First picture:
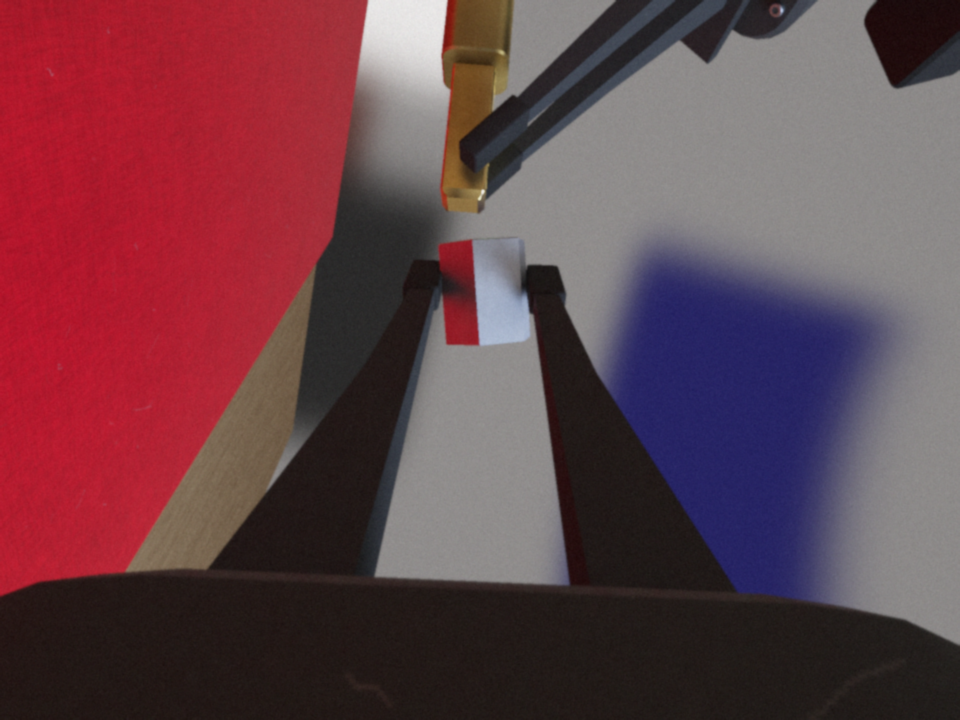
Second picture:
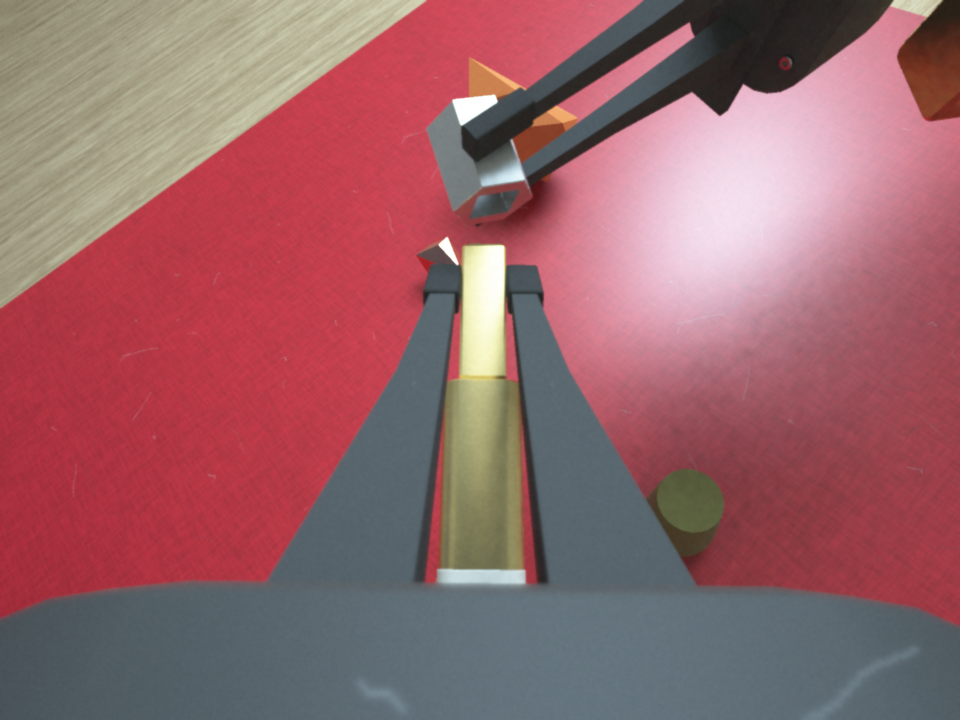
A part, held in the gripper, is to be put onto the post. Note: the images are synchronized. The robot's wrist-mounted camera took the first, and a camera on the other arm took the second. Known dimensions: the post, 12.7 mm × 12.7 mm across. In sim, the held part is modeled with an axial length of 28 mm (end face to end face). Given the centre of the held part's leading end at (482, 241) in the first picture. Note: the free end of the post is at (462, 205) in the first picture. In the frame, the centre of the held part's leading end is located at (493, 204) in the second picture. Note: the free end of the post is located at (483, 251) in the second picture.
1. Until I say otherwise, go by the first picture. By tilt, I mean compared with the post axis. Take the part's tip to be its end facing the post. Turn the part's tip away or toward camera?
away

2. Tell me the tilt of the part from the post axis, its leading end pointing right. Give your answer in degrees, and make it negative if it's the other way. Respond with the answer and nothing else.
-10

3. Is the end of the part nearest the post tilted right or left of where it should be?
left

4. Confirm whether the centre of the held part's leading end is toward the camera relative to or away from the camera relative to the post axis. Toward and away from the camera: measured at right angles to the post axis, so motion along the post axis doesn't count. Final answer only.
toward

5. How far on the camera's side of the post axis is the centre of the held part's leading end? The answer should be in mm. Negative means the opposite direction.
3.2

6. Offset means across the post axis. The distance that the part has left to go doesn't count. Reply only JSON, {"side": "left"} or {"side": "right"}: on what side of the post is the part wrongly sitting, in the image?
{"side": "right"}

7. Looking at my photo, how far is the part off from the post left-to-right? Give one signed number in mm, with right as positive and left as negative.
+6.6 mm

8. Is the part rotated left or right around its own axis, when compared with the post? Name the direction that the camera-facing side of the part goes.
left

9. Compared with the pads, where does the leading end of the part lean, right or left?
left
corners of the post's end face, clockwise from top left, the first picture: (443, 195), (480, 198), (480, 214), (445, 211)
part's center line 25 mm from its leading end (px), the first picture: (488, 330)
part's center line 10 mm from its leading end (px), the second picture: (483, 174)
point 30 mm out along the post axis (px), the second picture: (484, 169)
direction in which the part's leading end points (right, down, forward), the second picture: [0.30, 0.94, -0.18]
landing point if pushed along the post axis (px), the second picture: (493, 239)
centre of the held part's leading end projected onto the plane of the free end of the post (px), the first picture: (485, 202)
